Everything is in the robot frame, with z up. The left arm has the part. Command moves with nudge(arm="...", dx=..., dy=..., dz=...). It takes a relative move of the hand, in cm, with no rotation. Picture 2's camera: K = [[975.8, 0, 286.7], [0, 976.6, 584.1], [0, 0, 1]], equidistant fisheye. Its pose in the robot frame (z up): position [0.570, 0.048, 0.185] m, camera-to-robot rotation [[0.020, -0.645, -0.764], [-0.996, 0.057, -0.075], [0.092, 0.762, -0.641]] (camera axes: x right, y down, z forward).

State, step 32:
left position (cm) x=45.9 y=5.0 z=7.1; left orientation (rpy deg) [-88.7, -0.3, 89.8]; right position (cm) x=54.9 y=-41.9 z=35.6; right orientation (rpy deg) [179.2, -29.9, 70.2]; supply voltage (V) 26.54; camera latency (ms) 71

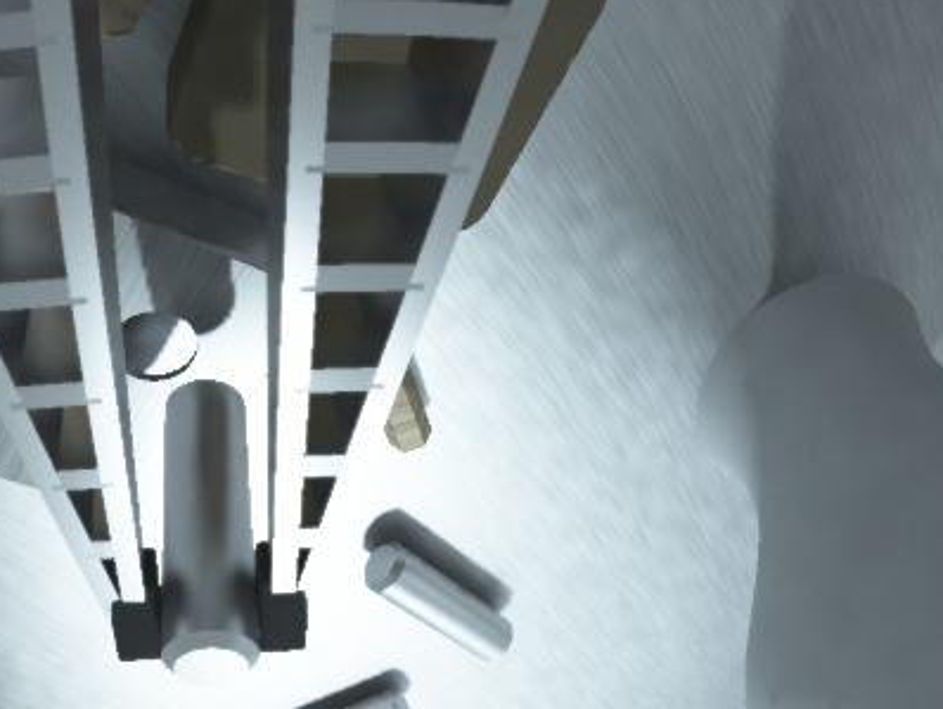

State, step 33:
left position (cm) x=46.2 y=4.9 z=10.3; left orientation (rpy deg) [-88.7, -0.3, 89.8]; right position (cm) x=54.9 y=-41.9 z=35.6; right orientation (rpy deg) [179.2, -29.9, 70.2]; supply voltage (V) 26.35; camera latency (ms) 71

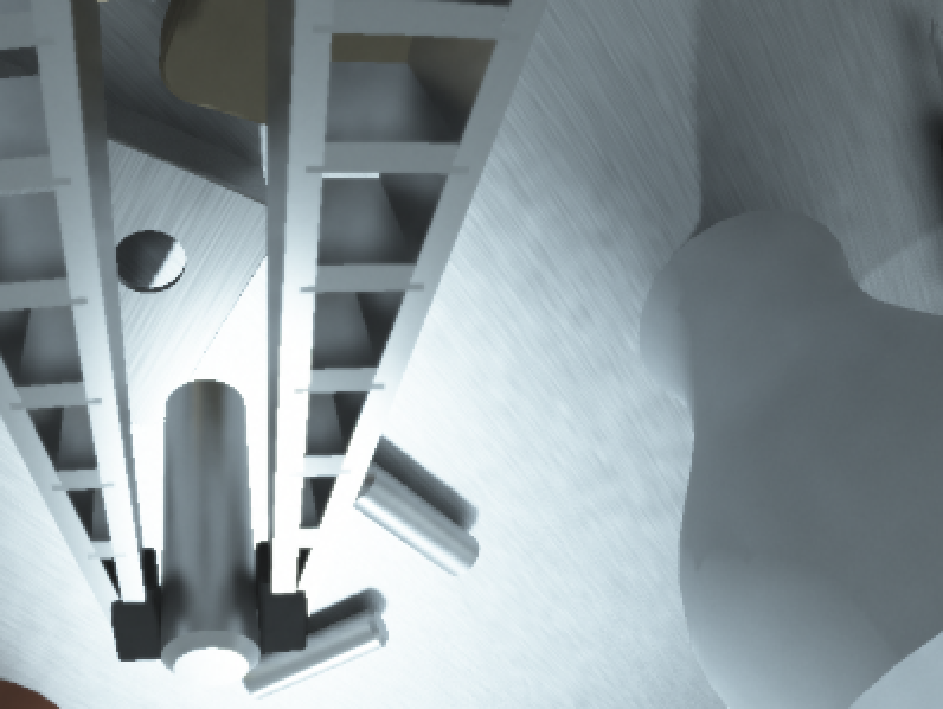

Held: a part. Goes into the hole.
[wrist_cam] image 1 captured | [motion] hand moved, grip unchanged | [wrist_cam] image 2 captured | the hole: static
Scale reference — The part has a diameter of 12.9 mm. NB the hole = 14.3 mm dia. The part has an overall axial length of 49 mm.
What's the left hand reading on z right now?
10.3
